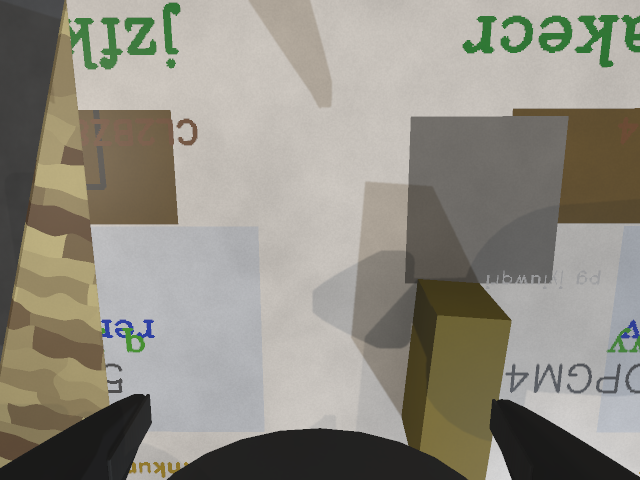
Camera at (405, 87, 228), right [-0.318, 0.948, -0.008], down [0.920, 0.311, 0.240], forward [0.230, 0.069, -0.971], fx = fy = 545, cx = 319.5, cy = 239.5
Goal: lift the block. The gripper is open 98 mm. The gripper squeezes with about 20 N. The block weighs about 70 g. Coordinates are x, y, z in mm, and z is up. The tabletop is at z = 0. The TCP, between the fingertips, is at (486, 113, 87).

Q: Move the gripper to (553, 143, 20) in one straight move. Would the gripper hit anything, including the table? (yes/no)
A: yes

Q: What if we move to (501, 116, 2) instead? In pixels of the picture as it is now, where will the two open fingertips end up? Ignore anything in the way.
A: (207, 334) and (426, 337)

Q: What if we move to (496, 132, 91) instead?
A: (201, 464) and (543, 470)

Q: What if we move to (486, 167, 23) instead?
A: (325, 362) and (566, 366)

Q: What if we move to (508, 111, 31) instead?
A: (174, 376) and (421, 380)

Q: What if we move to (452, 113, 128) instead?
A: (130, 374) and (617, 381)

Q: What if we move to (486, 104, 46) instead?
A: (160, 340) and (432, 343)
